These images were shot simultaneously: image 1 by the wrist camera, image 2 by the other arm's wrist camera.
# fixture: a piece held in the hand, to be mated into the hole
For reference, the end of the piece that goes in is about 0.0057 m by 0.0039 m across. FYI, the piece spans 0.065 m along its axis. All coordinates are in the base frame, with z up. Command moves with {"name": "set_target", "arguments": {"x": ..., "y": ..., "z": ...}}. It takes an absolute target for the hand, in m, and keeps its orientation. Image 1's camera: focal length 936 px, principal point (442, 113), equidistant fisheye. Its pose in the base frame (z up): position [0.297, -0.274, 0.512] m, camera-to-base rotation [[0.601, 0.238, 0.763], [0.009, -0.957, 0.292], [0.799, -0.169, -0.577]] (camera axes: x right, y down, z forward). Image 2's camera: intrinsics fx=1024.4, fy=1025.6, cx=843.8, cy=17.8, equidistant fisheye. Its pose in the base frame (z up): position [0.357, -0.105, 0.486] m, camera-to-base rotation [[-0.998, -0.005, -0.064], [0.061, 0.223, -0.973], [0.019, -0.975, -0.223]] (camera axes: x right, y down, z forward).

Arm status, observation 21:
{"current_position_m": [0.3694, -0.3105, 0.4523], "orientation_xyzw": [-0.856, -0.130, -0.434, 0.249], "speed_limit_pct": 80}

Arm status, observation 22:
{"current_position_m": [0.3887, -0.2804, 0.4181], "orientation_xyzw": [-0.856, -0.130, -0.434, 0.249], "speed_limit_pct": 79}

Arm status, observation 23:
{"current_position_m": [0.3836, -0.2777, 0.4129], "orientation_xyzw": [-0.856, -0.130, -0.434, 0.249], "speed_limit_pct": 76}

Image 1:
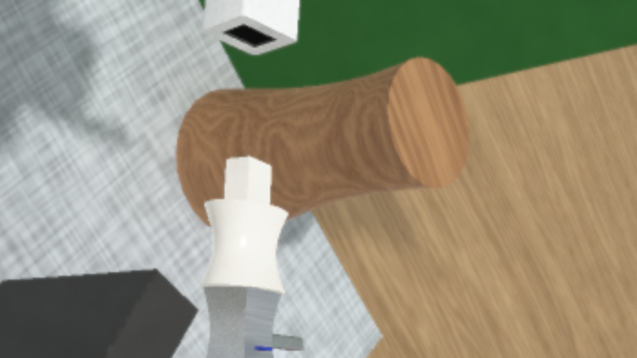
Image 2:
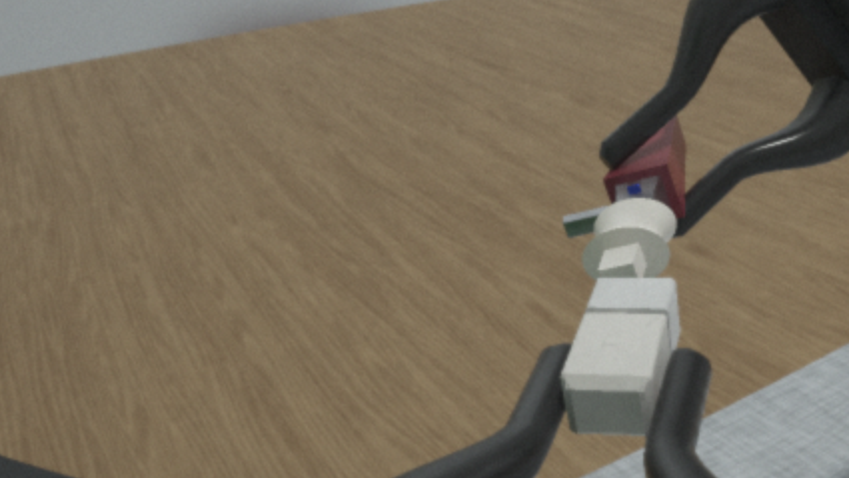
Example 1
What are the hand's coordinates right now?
[0.3836, -0.2777, 0.4129]
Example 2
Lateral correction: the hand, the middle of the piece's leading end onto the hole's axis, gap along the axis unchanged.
{"name": "set_target", "arguments": {"x": 0.3779, "y": -0.2773, "z": 0.4176}}
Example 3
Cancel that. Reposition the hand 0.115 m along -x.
{"name": "set_target", "arguments": {"x": 0.2686, "y": -0.2777, "z": 0.4129}}
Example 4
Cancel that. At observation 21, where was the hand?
[0.3694, -0.3105, 0.4523]
